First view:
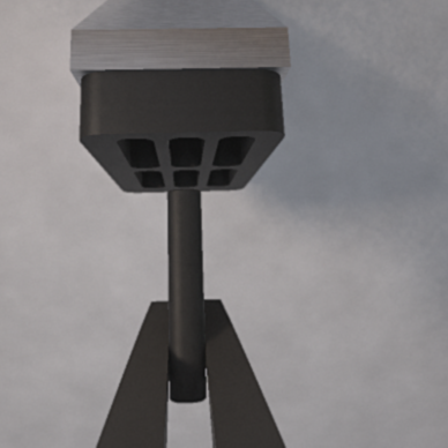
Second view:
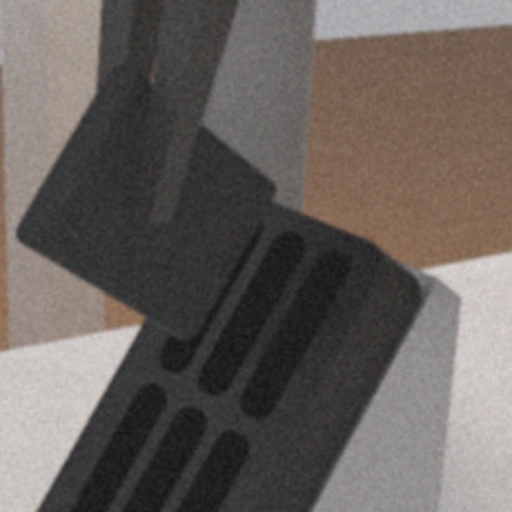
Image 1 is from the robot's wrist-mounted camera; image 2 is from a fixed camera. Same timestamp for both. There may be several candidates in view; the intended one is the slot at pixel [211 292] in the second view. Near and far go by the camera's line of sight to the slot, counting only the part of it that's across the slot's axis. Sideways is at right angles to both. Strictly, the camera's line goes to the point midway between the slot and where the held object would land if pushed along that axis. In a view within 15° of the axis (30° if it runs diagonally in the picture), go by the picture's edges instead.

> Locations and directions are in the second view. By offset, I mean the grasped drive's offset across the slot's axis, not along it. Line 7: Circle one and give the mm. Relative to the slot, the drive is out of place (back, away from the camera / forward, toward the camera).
Forward, toward the camera, 14.2 mm
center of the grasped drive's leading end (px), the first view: (184, 199)
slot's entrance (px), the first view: (140, 155)
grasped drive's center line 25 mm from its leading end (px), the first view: (185, 277)
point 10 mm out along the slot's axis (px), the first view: (141, 183)
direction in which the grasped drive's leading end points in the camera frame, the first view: [-0.03, -0.97, 0.23]
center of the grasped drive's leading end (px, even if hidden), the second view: (224, 258)
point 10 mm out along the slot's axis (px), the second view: (188, 278)
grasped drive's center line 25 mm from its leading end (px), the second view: (162, 214)
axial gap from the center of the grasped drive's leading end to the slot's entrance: 17.3 mm
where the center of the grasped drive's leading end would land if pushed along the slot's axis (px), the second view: (263, 284)
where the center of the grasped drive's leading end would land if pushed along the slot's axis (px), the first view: (183, 149)
